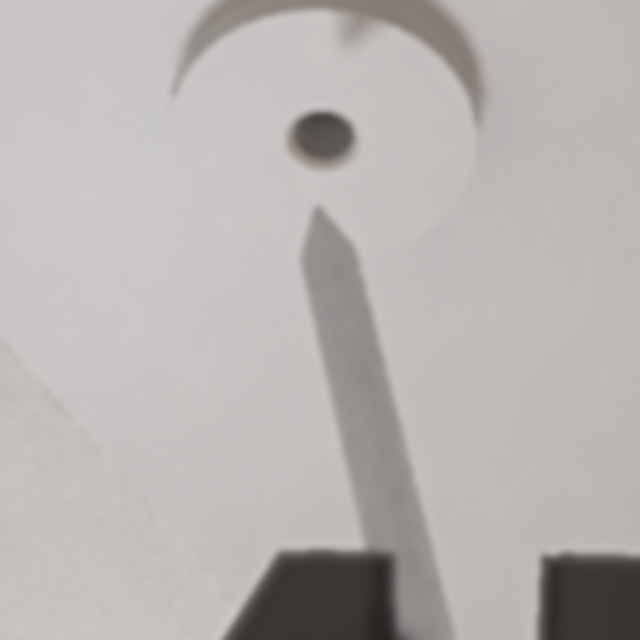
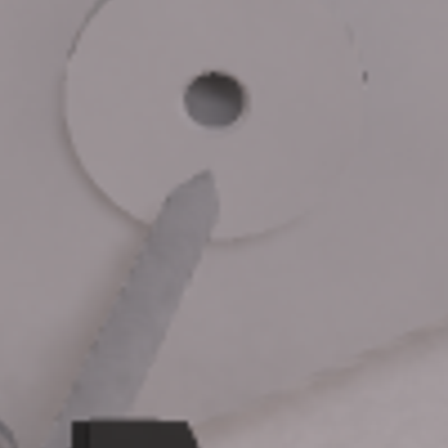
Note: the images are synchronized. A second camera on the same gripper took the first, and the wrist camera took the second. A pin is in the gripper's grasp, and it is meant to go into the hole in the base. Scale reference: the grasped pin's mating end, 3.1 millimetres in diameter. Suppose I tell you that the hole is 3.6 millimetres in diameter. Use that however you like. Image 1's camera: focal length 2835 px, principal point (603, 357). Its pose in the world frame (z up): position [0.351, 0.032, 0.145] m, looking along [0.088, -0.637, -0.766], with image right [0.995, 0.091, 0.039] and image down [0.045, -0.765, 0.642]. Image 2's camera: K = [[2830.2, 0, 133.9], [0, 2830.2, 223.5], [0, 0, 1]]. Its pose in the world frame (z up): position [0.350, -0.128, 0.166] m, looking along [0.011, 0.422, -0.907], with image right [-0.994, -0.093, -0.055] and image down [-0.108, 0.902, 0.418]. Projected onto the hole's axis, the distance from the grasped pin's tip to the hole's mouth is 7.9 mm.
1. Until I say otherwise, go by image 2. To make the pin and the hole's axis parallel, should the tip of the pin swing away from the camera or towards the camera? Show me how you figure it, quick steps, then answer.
If it were straight, the pin would be seen about 24° from end-on
It's seen about 28° from end-on
Its rear end leans 28 - 24 = 4° away from the camera, so its tip points towards the camera
Answer: Away

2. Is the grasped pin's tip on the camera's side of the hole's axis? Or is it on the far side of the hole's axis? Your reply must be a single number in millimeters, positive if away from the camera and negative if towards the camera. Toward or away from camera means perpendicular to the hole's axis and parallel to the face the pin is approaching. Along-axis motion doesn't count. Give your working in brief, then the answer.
Image 2: tip at (209, 172), hole at (214, 103)
Image 1: tip at (317, 209), hole at (323, 139)
Let g be the gap along the axis, d the offset away from image 2's camera, and s the offset to the right in image 2
s ≈ 0.1 mm
In image 2 it looks 3.9 mm out along the axis: 0.38 g + 0.92 d = 3.9
In image 1 it looks 3.9 mm out along the axis: 0.58 g - 0.81 d + 0.05 s = 3.9
Solving: g = 8.0 mm, d = 0.9 mm
Answer: 0.9

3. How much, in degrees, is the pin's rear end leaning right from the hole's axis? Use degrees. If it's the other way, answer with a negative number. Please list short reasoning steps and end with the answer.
Tip at (209, 172)
20 mm back along its center line: (128, 343)
If it were straight, that would be at (197, 333)
The difference has a component of 68.0 px left
At about 19.95 px/mm, that's 68.0 / 19.95 = 3.4 mm
Its rear end leans asin(3.4 / 20) = 10° that way, so its tip points right
Answer: -10
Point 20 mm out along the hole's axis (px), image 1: (309, 363)
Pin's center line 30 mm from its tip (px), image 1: (402, 564)
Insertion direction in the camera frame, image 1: [-0.04, -0.64, 0.77]
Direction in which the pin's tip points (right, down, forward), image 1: [-0.21, -0.60, 0.77]
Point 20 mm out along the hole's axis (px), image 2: (202, 248)
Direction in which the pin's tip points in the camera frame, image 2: [0.23, -0.44, 0.87]
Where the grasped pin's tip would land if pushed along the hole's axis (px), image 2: (213, 118)
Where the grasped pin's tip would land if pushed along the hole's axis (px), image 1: (322, 126)
